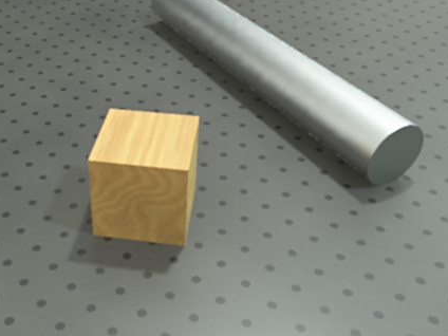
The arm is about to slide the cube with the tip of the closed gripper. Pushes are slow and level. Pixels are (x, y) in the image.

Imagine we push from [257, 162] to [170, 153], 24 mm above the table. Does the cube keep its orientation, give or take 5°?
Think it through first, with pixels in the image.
In the image, it goes mostly left.
The center of mass is at [146, 175]. Projected to the push's height, it's at [146, 150].
The push's line passes through the center of mass.
Pushing left, through the center of mass, slides it with almost no turn.
Answer: Yes.
